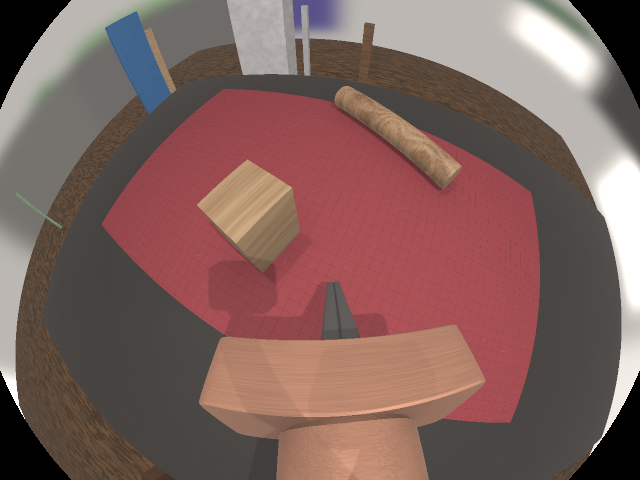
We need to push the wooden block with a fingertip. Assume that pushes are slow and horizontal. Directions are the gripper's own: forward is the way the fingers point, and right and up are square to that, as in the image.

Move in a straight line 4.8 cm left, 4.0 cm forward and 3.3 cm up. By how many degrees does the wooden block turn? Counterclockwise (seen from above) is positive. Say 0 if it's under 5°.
16
